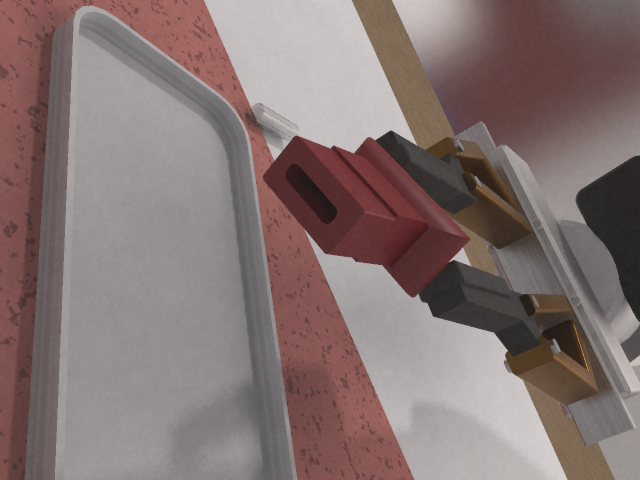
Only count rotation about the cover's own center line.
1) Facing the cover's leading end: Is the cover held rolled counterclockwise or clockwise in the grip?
Counterclockwise
